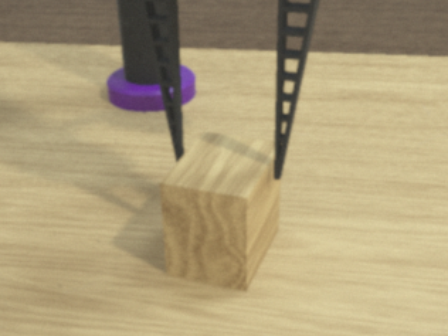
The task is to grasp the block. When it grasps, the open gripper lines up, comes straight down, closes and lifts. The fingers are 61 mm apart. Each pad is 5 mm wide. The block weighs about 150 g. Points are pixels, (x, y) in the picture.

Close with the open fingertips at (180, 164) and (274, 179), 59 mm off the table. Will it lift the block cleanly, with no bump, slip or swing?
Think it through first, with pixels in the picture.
Way in: clear.
The fingers overlap it by 8 mm from their tips.
Width at the pads: 52 mm
Once gripped, the pads press on it head-on.
Weight: about 150 g
Center of mass: (224, 208), 2 mm horizontally from the middle of where it's gripped
The pads can hold that.
Answer: Yes.
